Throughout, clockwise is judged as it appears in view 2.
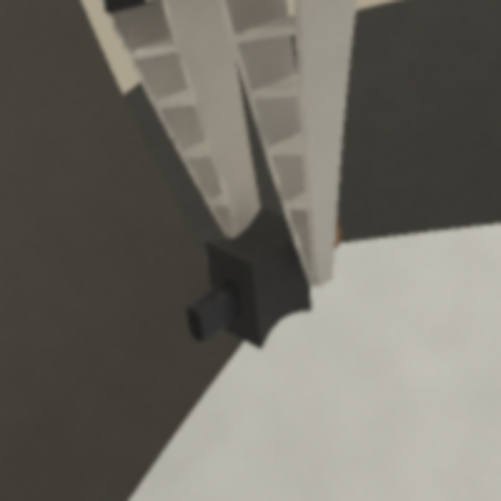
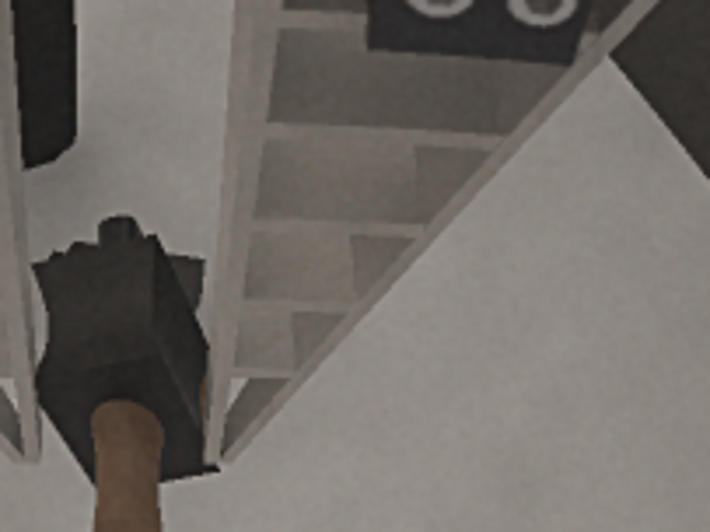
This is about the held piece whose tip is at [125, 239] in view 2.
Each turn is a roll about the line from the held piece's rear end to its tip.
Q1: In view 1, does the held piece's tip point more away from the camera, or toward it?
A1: Toward
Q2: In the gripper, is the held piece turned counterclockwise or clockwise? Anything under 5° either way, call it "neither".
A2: Counterclockwise
